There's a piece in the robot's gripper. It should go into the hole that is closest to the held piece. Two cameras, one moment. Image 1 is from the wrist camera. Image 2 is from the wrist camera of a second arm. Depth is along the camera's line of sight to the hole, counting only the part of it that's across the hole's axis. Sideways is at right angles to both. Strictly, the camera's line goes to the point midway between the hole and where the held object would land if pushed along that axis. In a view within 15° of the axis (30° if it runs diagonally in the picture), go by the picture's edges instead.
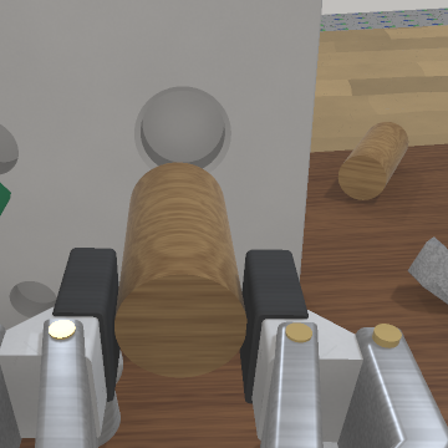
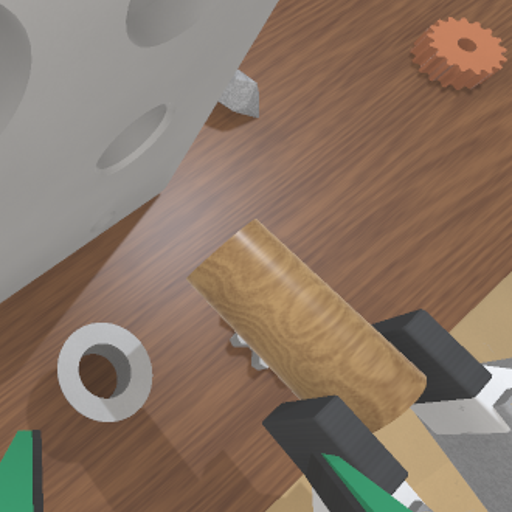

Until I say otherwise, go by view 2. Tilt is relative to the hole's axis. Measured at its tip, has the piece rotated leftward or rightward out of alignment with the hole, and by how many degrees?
Leftward, 2.7°

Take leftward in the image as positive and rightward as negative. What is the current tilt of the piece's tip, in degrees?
2.7°

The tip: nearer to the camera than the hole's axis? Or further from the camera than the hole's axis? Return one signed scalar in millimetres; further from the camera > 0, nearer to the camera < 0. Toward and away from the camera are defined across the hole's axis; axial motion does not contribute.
+3.5

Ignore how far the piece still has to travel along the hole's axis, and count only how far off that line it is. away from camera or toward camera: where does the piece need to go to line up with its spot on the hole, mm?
toward camera, 3.5 mm
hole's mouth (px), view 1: (182, 136)
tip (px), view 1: (177, 207)
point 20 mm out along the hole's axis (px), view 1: (181, 159)
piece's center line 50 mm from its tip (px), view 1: (180, 312)
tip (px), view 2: (220, 249)
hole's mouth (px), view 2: (135, 141)
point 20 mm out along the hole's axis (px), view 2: (176, 186)
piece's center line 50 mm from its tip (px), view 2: (359, 386)
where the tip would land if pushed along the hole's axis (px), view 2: (129, 151)
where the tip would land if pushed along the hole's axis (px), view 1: (180, 149)
